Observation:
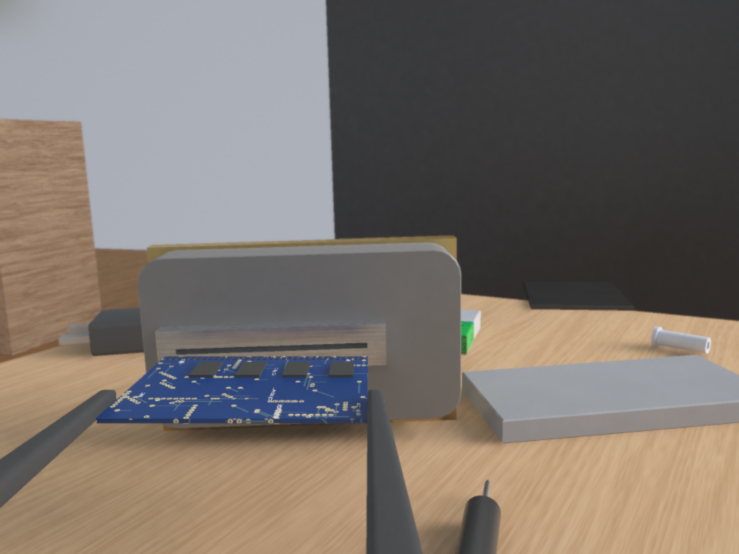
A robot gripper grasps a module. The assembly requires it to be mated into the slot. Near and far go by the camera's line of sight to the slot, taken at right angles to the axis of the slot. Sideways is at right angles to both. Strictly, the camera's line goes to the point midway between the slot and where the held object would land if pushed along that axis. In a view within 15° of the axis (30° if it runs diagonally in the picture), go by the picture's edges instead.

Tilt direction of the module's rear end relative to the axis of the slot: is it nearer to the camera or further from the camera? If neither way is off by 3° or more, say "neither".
neither
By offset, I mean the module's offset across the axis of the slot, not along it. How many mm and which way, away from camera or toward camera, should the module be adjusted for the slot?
1.1 mm away from the camera.
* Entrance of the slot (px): [272, 348]
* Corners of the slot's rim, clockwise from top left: [177, 349], [365, 342], [365, 348], [178, 354]
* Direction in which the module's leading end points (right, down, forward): [0.00, -0.15, 0.99]
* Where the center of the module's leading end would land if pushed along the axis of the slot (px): [271, 345]
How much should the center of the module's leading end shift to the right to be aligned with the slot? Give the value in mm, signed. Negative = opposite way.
0.6
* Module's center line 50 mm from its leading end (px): [237, 411]
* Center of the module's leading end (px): [266, 358]
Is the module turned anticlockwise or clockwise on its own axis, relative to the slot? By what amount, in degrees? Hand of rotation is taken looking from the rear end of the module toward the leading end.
Clockwise, 2°
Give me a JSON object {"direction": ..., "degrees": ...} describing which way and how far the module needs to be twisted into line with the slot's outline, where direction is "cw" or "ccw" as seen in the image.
{"direction": "ccw", "degrees": 2}
